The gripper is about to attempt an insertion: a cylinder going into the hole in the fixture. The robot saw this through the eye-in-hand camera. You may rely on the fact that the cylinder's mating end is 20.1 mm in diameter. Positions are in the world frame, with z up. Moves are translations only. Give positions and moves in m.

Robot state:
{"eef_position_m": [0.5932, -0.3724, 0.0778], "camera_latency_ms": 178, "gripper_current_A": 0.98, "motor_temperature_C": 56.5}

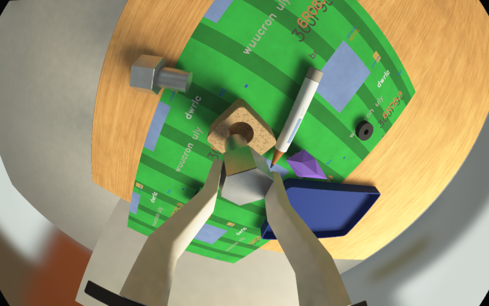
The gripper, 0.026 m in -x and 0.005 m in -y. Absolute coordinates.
[0.5672, -0.3774, 0.0778]
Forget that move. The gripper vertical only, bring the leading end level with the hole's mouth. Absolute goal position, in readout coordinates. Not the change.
[0.5932, -0.3724, 0.0683]
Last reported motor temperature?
56.5 C
